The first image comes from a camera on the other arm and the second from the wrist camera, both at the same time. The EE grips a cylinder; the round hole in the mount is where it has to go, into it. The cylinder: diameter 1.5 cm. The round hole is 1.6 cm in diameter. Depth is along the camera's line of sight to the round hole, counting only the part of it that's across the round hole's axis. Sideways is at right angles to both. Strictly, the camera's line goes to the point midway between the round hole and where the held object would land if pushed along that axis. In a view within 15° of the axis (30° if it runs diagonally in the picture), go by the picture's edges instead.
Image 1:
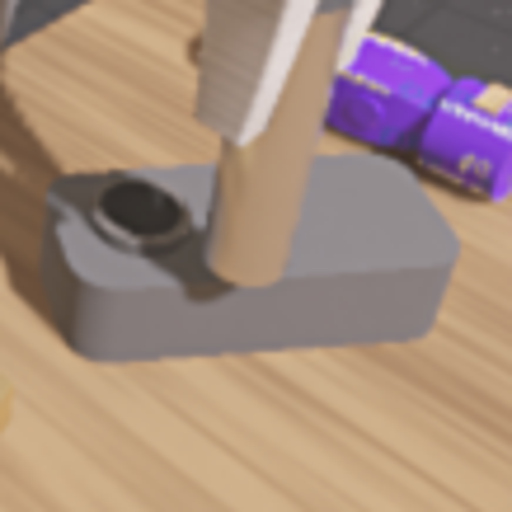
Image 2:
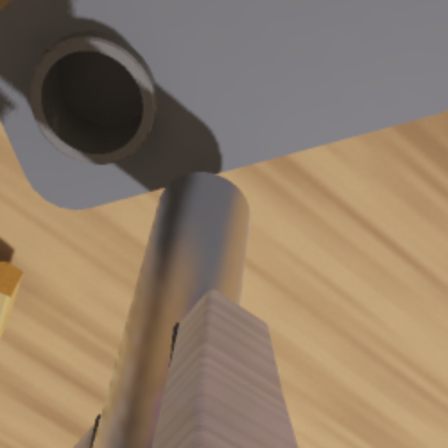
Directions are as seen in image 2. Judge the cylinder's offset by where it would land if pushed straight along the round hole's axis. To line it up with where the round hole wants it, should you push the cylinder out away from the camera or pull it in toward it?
Pull in

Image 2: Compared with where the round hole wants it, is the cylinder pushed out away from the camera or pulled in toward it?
Pushed out

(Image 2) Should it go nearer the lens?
Yes

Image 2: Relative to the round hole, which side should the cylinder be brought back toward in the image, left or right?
Left

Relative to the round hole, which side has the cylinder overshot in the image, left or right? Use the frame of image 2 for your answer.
Right

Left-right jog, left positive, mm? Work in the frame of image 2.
22 mm

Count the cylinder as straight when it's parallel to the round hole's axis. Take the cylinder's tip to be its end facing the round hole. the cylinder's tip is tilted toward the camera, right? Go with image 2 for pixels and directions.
yes

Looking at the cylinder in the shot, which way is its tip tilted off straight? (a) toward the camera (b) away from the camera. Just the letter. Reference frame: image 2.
a
